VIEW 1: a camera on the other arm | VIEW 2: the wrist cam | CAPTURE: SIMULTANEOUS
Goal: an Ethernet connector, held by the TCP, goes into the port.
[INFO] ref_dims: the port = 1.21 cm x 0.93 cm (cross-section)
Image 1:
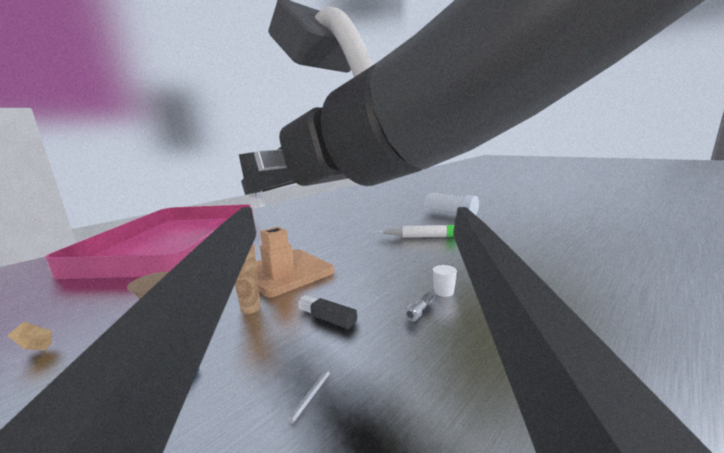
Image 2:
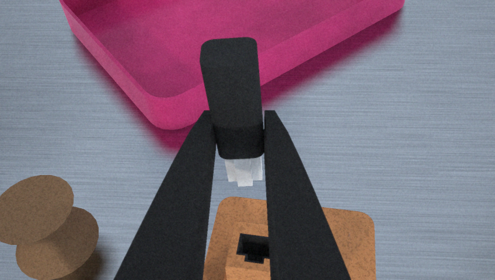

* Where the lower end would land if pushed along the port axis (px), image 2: (247, 208)
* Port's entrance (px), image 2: (256, 246)
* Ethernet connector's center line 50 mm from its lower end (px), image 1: (247, 155)
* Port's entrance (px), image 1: (273, 230)
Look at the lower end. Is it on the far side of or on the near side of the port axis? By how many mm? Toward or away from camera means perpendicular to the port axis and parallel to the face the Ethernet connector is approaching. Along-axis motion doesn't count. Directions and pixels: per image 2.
Far side, 15.9 mm
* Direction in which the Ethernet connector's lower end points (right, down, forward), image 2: [0.08, 0.66, 0.75]
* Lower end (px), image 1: (258, 206)
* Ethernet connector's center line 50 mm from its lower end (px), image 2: (229, 57)
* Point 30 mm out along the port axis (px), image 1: (269, 200)
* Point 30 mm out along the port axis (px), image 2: (254, 201)
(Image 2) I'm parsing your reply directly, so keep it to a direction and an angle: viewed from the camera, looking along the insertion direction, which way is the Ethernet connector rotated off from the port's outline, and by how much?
counterclockwise 9°
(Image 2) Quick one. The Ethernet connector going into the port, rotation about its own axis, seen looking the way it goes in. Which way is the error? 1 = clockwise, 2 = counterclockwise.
2
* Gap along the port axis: 22.9 mm
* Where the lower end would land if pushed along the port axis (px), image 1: (261, 228)
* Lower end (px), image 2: (245, 173)
